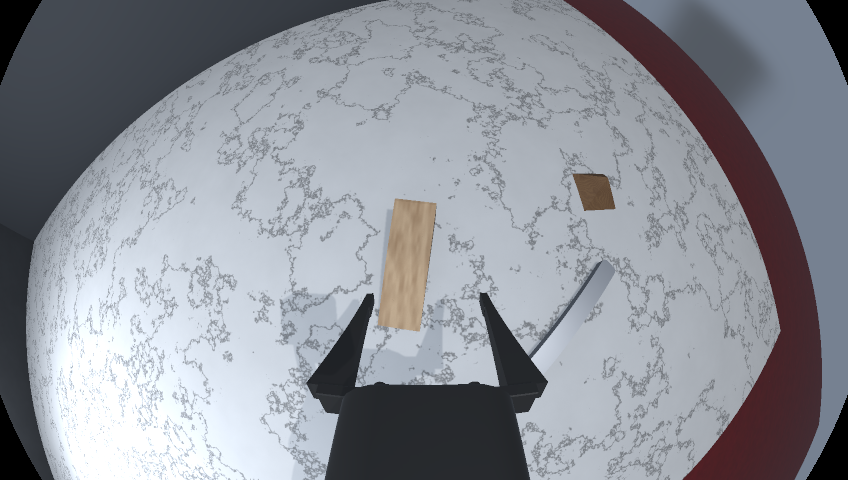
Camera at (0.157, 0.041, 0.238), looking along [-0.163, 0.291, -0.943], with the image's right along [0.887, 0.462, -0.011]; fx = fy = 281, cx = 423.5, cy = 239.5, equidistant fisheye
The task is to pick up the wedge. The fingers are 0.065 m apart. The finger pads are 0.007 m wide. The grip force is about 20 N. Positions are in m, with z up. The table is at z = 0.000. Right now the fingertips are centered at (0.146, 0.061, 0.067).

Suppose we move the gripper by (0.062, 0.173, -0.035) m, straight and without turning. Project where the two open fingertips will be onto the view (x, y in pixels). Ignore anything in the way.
(535, 163) and (592, 168)

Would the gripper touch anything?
No

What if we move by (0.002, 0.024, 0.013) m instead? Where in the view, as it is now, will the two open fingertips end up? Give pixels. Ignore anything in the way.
(393, 259) and (502, 258)

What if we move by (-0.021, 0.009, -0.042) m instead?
(366, 281) and (449, 281)

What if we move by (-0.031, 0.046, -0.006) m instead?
(370, 219) and (463, 218)

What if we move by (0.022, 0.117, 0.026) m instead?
(488, 146) and (574, 153)

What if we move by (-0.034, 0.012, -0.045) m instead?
(356, 272) and (437, 272)

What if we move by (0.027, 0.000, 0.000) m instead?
(412, 318) and (517, 315)

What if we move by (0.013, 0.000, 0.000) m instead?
(393, 307) and (498, 306)

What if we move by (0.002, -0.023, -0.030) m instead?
(368, 331) and (459, 332)
